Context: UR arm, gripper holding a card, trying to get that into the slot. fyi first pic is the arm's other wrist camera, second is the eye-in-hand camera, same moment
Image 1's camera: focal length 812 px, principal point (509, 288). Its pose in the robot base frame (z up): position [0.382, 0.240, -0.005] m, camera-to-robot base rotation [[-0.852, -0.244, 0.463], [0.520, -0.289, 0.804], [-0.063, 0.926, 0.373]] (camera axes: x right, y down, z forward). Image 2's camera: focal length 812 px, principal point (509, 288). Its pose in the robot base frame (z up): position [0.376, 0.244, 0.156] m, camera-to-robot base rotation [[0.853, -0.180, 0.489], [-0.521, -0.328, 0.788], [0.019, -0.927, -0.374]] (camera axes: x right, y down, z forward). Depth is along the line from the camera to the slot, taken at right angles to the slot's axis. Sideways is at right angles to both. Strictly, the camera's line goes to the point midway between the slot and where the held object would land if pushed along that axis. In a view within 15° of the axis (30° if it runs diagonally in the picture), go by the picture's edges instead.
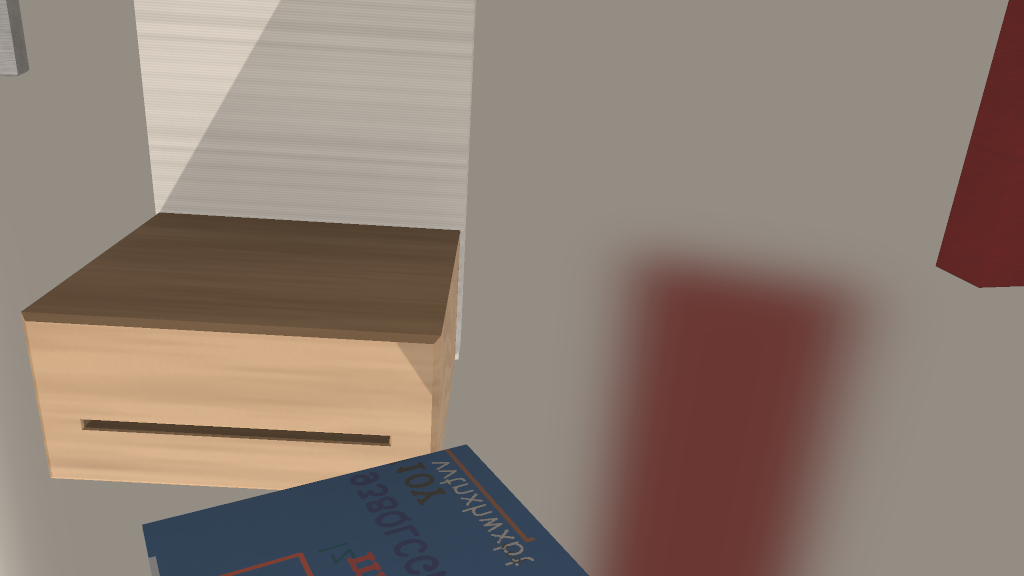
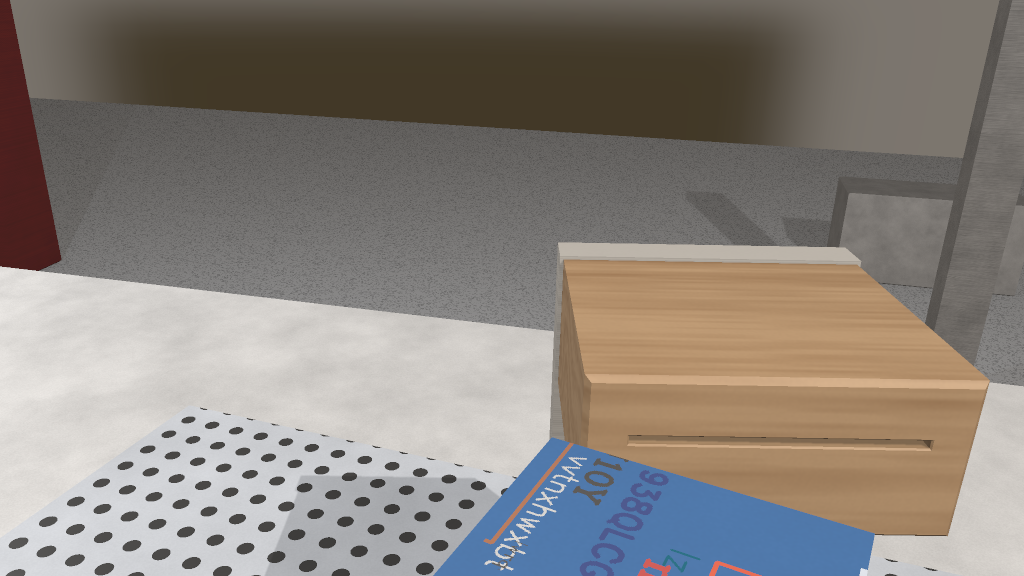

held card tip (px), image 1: (319, 482)
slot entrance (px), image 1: (236, 432)
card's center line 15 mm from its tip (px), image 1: (348, 533)
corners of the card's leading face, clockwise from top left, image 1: (151, 521), (459, 445), (459, 449), (152, 526)
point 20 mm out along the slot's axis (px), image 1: (197, 501)
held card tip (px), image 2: (699, 482)
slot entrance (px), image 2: (780, 443)
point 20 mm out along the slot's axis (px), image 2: (819, 512)
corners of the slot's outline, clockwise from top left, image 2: (633, 436), (928, 441), (926, 449), (632, 444)
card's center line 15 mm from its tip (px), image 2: (670, 537)
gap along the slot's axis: 13 mm
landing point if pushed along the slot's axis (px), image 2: (683, 439)
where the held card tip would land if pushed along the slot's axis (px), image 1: (334, 439)
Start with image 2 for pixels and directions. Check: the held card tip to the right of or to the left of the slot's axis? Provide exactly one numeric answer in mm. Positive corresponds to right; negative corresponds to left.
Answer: -15
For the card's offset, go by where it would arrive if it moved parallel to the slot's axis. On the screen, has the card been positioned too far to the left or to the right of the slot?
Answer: It has been positioned too far to the left.
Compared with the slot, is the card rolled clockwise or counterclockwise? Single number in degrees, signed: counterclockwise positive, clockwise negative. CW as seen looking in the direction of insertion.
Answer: 1
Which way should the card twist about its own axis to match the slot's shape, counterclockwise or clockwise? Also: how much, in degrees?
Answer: 1 degree clockwise
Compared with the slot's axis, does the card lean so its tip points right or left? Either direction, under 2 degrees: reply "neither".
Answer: right
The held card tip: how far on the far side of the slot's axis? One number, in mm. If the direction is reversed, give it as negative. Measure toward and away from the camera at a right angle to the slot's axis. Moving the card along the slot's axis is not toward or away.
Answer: -8
